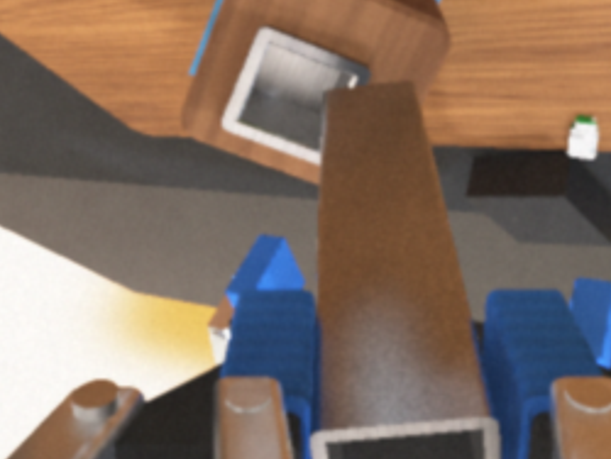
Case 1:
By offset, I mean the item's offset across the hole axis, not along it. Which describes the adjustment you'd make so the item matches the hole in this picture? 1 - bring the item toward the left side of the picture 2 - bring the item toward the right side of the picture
1
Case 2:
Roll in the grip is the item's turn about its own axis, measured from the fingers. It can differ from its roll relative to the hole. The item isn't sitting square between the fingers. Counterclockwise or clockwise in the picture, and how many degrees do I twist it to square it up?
Clockwise, 6.9°
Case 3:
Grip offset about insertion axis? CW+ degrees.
-6.9°
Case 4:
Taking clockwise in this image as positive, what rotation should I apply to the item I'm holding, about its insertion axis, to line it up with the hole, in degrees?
+30.0°
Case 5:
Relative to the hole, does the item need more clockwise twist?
Yes.
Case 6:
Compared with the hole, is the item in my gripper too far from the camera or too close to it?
It's too far from the camera.
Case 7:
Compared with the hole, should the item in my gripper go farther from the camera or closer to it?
It should go closer to the camera.
